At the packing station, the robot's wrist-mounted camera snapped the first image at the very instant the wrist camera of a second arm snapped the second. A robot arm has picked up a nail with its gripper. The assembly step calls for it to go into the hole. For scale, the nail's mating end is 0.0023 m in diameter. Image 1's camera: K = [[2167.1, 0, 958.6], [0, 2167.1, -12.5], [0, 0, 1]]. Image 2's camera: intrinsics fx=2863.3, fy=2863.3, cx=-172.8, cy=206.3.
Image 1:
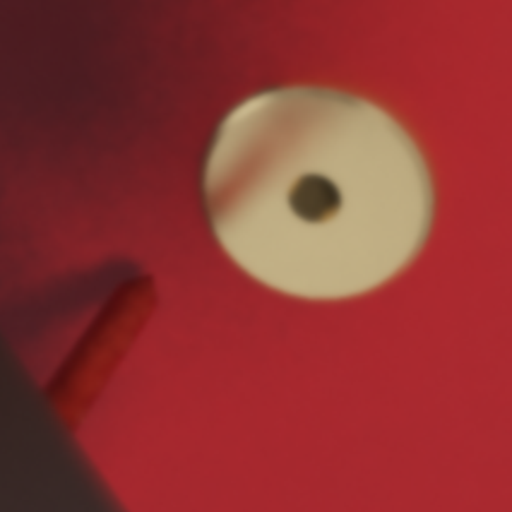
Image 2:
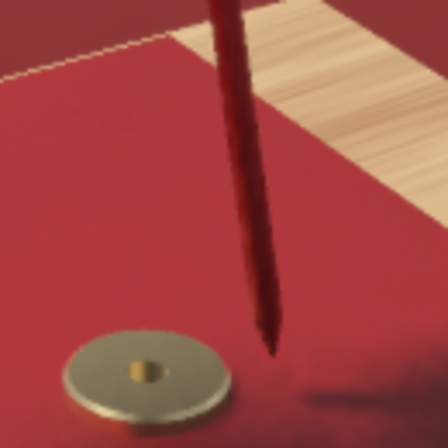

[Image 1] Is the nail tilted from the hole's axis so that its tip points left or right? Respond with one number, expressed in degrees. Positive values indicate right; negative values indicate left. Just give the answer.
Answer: -7.0

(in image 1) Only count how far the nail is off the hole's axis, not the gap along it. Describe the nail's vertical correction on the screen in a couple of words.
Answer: Move it up

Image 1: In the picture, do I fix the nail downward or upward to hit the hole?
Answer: Fix it upward in the picture.

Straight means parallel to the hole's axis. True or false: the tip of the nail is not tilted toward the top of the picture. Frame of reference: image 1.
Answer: True

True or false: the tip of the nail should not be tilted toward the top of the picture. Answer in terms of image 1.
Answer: False
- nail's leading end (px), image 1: (150, 276)
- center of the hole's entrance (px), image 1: (314, 198)
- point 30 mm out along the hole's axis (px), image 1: (108, 483)
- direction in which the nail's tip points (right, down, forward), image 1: [-0.12, -0.22, 0.97]
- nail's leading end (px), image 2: (273, 356)
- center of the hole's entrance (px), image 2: (146, 371)
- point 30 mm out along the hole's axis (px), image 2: (151, 12)
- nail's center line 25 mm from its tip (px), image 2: (232, 61)
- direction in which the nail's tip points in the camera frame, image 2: [0.19, 0.85, 0.49]
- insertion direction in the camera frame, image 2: [0.04, 0.87, 0.49]
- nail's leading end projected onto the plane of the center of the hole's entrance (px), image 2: (272, 379)
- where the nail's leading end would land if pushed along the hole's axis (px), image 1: (163, 261)

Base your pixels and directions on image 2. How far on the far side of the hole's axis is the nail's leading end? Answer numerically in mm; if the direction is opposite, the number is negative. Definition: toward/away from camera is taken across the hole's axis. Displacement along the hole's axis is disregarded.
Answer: -0.5

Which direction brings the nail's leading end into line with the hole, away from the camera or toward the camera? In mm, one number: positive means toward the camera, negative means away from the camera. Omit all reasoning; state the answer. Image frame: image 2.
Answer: -0.5
